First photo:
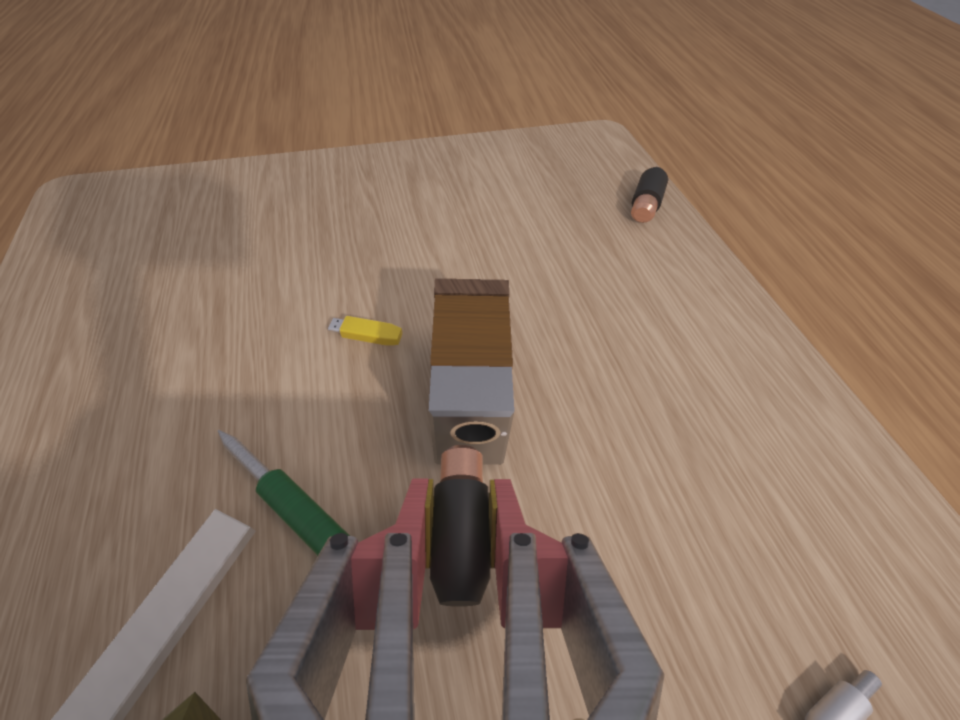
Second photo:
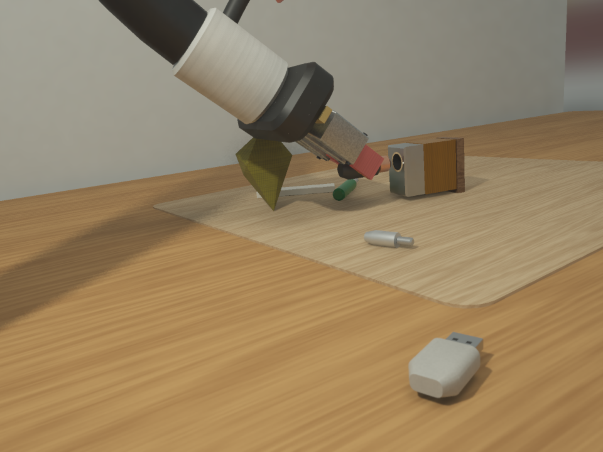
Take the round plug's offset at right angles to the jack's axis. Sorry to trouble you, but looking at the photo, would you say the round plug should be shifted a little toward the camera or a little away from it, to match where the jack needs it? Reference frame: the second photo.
toward
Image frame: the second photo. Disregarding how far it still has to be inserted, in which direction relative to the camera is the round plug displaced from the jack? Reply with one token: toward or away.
away
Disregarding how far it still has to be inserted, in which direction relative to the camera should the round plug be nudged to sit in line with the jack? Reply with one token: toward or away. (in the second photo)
toward
